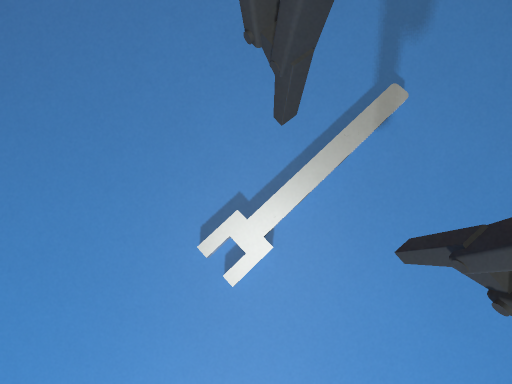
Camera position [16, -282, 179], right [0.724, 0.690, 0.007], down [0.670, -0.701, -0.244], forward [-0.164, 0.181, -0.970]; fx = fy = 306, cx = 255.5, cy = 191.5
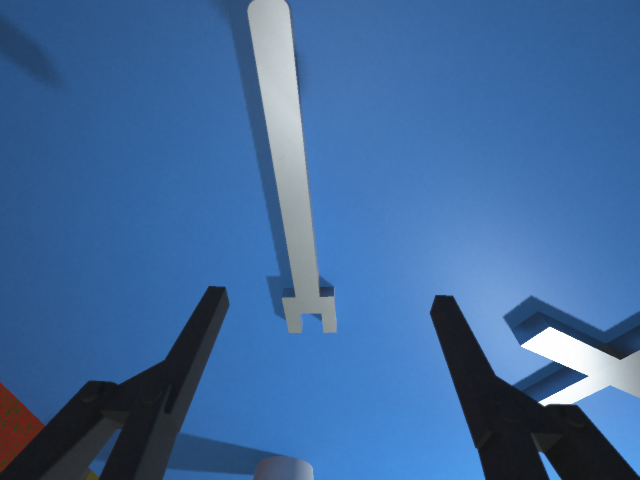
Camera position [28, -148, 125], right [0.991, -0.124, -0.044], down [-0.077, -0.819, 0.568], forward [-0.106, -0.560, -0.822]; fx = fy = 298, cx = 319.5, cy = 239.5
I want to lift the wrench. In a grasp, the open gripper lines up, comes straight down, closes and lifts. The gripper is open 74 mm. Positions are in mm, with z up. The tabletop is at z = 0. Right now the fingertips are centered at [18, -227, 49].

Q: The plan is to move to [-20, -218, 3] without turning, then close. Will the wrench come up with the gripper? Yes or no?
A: Yes

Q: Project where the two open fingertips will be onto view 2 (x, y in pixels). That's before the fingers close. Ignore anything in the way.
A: [176, 221] and [327, 226]

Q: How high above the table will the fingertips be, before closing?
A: 3 mm

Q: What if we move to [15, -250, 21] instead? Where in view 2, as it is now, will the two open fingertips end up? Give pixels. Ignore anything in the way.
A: [254, 290] and [408, 296]

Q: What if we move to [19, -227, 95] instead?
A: [175, 437] and [492, 455]
